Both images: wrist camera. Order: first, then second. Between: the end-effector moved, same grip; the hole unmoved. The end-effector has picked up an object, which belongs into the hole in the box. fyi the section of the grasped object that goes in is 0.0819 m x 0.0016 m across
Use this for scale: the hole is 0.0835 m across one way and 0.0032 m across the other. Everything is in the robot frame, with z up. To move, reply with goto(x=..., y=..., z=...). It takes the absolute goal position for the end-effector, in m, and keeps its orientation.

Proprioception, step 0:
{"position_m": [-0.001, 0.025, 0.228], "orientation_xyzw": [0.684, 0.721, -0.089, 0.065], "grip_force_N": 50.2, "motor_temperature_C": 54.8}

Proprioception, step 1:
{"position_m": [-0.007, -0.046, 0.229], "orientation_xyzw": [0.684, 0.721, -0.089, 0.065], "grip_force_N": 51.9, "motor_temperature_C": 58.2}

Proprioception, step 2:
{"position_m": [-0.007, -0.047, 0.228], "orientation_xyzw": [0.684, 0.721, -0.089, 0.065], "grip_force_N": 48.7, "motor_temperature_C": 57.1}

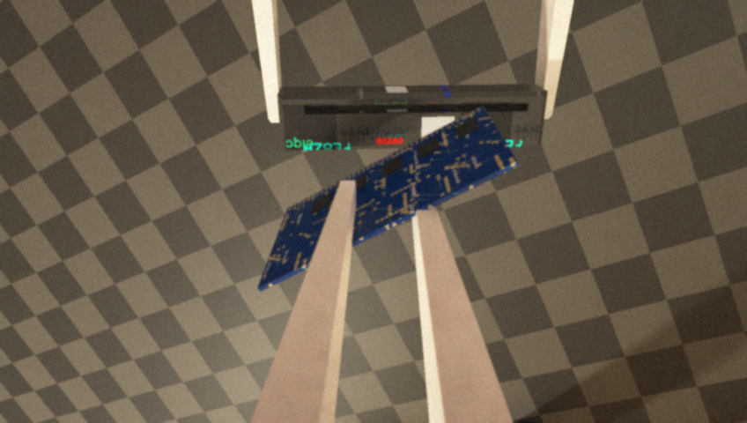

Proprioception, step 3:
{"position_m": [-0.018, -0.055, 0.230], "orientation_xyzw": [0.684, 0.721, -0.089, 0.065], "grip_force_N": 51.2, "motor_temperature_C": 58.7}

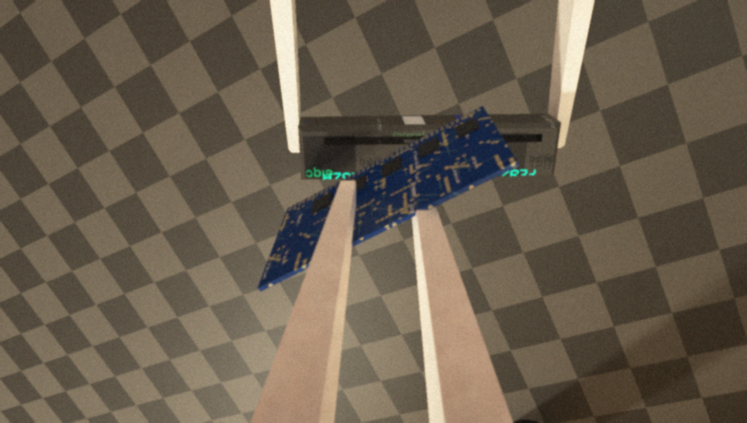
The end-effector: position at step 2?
[-0.007, -0.047, 0.228]

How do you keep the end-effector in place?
goto(x=-0.018, y=-0.055, z=0.230)
